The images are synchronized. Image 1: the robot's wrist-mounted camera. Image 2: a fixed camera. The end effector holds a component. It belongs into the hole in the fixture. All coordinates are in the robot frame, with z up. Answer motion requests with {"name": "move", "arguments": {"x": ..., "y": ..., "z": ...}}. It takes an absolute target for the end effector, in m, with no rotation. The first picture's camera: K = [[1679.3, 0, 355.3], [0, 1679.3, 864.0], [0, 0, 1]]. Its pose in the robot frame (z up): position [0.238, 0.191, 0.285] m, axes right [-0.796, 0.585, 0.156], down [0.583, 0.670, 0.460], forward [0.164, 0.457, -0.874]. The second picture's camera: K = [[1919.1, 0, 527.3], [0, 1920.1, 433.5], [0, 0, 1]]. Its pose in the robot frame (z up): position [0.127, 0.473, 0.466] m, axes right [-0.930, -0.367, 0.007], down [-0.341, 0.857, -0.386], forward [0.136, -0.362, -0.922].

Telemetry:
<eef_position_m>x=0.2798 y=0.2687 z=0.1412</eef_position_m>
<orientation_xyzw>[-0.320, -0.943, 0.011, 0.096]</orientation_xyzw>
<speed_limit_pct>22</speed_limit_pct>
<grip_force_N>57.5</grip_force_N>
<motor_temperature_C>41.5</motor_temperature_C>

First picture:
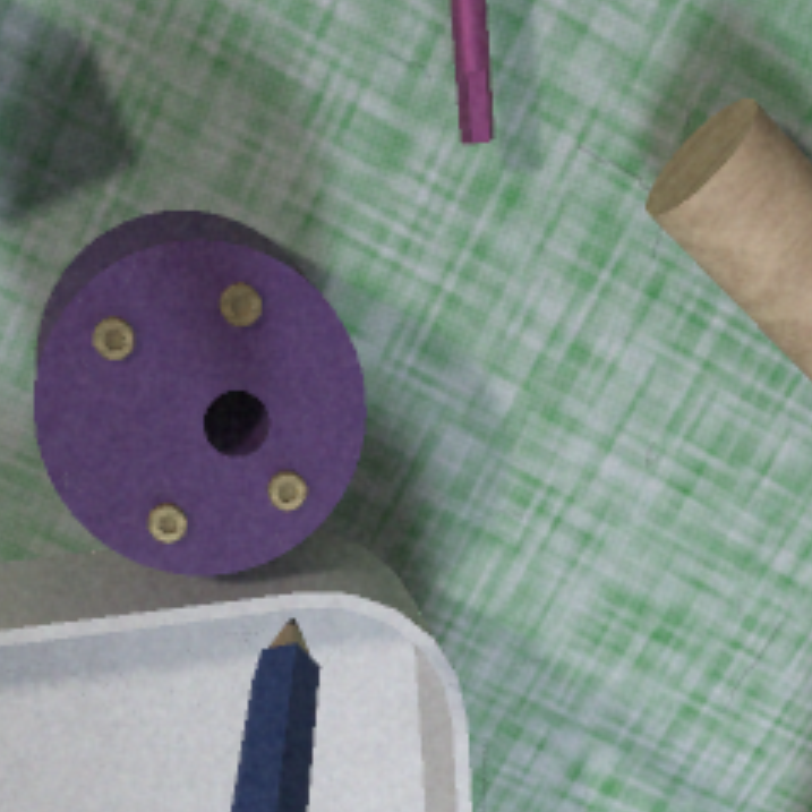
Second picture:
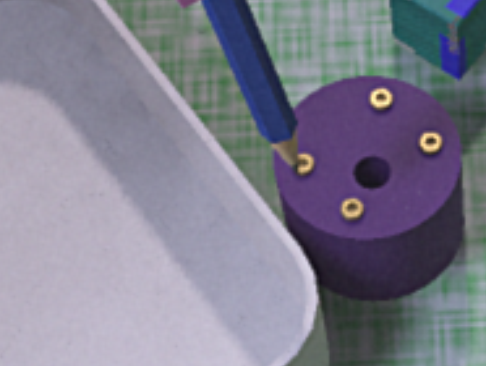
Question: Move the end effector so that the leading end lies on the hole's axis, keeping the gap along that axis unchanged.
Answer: {"name": "move", "arguments": {"x": 0.2708, "y": 0.2486, "z": 0.1412}}
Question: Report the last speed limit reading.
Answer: 22%
